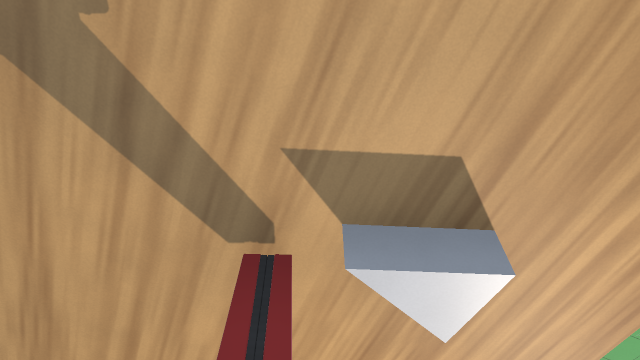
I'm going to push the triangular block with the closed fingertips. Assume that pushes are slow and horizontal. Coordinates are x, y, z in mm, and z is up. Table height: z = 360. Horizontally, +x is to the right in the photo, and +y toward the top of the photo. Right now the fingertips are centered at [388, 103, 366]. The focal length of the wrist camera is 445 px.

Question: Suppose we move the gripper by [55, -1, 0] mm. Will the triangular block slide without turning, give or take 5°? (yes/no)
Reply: no

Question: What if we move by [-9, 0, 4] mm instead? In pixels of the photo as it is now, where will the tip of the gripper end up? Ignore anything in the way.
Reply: [241, 272]

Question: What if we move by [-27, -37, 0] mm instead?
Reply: [206, 329]

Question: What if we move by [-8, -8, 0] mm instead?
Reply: [246, 279]

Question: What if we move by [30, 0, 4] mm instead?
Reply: [352, 271]
